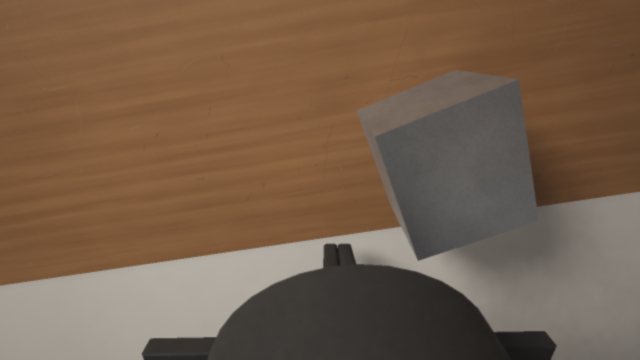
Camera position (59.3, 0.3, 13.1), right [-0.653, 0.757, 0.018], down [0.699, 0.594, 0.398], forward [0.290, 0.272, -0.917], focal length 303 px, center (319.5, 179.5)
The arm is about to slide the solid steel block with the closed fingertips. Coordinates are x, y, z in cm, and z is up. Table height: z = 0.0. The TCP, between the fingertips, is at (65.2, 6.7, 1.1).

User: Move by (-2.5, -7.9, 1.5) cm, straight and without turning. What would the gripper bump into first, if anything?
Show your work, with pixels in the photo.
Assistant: Path of the gripper's tip: (337, 247) to (216, 101)
Height above the table: 1.1 cm to 2.7 cm
Nothing is in the way.
Answer: Nothing
